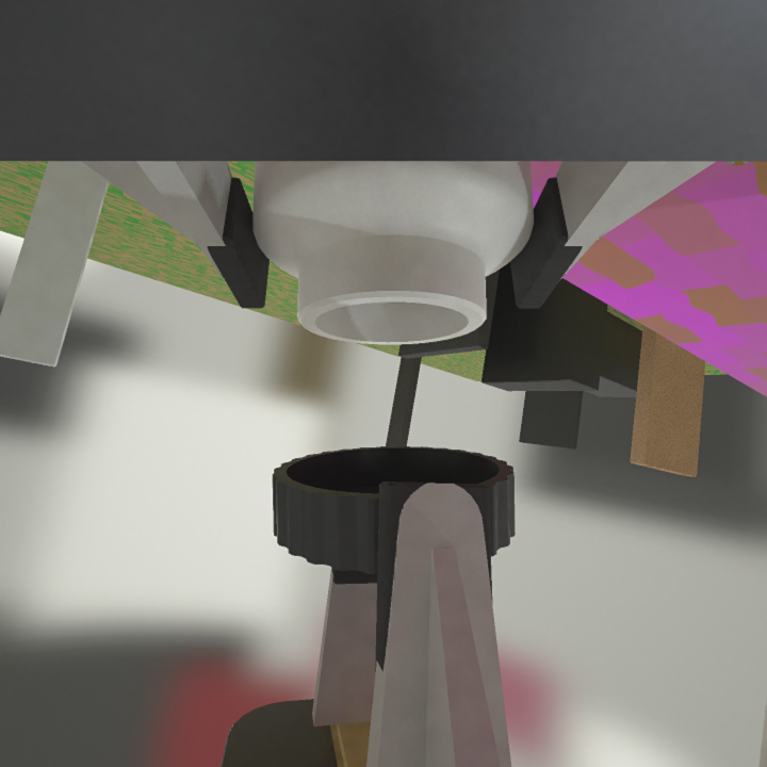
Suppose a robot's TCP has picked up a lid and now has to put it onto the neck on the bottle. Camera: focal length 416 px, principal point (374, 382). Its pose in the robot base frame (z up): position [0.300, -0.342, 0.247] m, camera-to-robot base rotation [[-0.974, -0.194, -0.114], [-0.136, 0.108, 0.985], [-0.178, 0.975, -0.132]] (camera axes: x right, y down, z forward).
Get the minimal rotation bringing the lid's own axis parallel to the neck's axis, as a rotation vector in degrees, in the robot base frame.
[7, 3, 1]
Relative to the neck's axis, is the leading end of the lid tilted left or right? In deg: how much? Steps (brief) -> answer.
Leading end at (391, 465)
10 mm back along its center line: (392, 515)
If it were straight, that would be at (391, 516)
The difference has a component of 1.1 px right
At about 5.05 px/mm, that's 1.1 / 5.05 = 0.2 mm
Its tail end leans asin(0.2 / 10) = 1° that way, so its leading end points left
Answer: 1 degree left
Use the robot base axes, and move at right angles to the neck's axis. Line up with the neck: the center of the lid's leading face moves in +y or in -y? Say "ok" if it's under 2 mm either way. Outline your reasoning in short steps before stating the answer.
Move right ≈ -0.1 mm, along [-0.97, -0.18, -0.17]
Move away from the camera ≈ 2.9 mm, along [-0.18, 0.98, -0.02]
y: -0.1 × -0.18 + 2.9 × 0.98 = 2.9 mm
Answer: +y
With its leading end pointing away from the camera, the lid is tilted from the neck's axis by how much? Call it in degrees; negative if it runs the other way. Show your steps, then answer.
If it were straight, the lid would be seen about 94° from end-on
It's seen about 102° from end-on
Its tail end leans 102 - 94 = 8° away from the camera, so its leading end points toward the camera
Answer: -8
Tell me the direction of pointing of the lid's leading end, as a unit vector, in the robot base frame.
[0.22, -0.11, -0.97]
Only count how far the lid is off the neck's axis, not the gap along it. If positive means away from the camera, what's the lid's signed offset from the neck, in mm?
-2.9 mm
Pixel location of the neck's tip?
(391, 325)
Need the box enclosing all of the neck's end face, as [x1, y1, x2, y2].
[301, 296, 481, 344]
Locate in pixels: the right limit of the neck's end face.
(480, 325)
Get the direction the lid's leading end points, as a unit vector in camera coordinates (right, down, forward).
[-0.02, -1.00, -0.01]
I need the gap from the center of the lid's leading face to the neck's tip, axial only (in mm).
29.3
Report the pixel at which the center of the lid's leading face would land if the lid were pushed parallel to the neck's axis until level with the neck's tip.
(391, 322)
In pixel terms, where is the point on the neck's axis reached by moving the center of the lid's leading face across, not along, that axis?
(391, 464)
